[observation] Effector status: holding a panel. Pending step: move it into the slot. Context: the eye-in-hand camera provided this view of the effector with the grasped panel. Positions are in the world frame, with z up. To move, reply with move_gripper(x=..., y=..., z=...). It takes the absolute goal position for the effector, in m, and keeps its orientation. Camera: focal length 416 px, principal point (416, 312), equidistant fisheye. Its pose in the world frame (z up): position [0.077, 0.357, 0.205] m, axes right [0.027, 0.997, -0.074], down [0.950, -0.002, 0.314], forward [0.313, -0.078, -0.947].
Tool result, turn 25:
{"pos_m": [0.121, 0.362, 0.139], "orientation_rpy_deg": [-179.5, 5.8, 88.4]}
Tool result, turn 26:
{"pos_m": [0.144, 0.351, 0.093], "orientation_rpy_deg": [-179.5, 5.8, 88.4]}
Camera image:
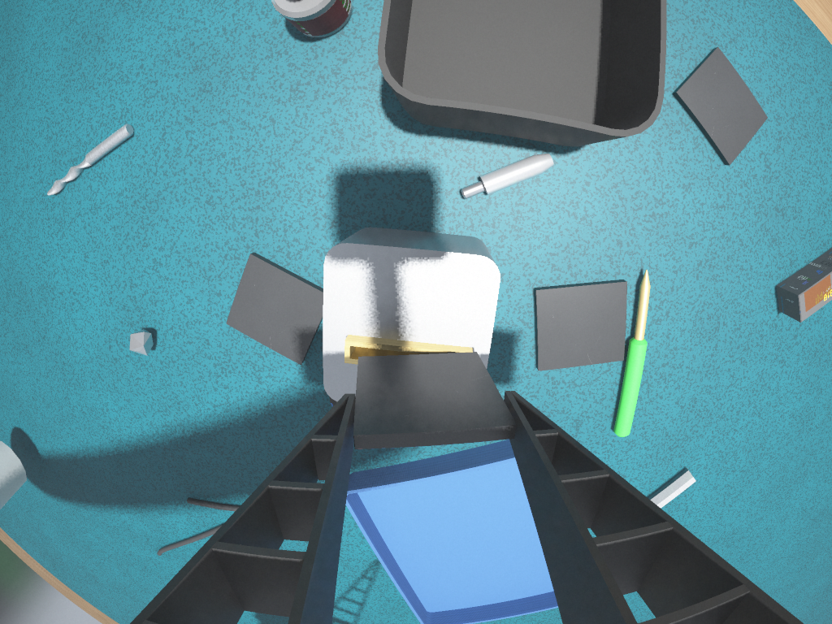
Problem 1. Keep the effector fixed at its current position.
move_gripper(x=0.144, y=0.351, z=0.093)
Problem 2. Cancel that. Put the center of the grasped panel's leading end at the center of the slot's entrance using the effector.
move_gripper(x=0.145, y=0.346, z=0.089)
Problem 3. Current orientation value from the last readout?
[-179.5, 5.8, 88.4]
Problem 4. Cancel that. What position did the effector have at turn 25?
[0.121, 0.362, 0.139]
